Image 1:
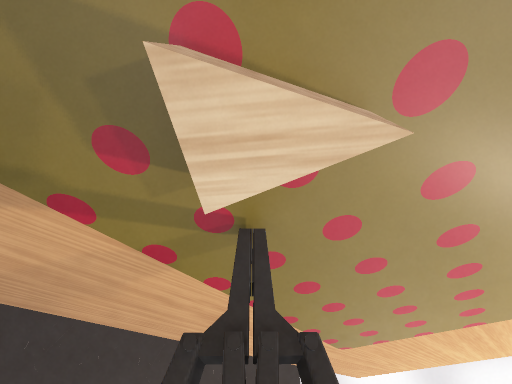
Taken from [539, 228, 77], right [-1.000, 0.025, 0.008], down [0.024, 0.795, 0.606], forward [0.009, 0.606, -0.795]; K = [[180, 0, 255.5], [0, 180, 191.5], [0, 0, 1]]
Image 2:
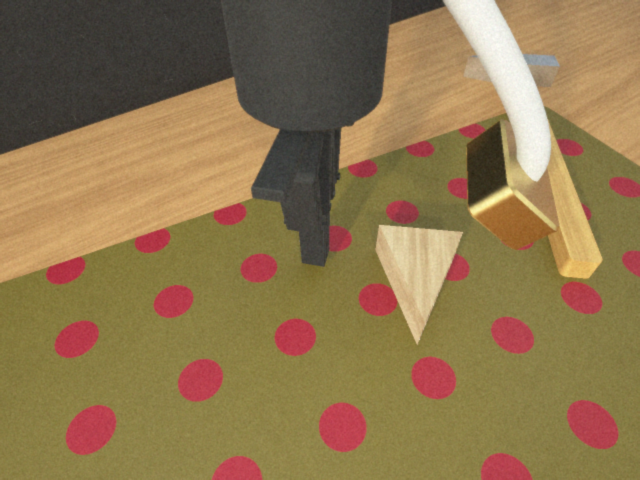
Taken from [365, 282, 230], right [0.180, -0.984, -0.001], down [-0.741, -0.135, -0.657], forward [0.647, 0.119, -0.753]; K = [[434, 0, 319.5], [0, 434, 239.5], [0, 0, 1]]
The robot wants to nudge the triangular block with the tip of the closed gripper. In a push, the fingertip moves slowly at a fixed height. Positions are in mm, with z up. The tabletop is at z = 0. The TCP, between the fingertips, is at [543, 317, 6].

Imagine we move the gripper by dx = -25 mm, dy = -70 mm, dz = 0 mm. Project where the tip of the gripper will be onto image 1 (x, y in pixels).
[310, 114]

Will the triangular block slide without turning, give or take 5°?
No
